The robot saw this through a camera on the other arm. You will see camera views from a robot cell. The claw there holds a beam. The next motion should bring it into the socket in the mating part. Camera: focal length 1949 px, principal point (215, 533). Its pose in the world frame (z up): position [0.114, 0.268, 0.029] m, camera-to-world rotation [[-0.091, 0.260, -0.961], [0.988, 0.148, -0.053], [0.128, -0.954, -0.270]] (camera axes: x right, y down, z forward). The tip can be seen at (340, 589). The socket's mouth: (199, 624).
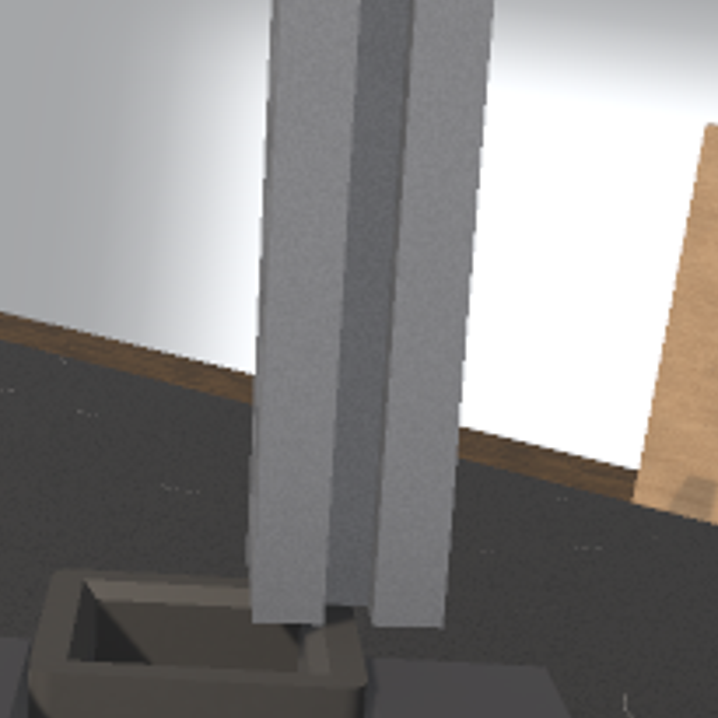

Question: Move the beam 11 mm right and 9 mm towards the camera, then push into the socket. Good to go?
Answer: Not yet. That move goes the wrong way. Tilt the beam's back end 4° away from the camera, pivoting on its tip. Shift the beam 11 mm left and 9 mm towards the camera. Then guide it straight in.
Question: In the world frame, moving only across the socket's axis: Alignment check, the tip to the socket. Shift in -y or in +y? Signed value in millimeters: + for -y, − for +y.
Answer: +11
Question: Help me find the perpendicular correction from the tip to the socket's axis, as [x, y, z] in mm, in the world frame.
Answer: [9.4, -10.6, -0.9]
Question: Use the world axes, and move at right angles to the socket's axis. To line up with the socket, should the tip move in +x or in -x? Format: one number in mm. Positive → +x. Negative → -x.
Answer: +9
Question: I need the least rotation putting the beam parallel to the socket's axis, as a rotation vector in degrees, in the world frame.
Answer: [-1, -4, 0]
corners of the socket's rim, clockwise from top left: (98, 584), (302, 596), (312, 667), (85, 655)
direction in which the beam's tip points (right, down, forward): [-0.04, 0.94, 0.34]
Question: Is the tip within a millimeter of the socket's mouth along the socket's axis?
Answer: yes
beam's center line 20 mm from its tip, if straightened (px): (359, 350)
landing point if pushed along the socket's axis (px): (340, 598)
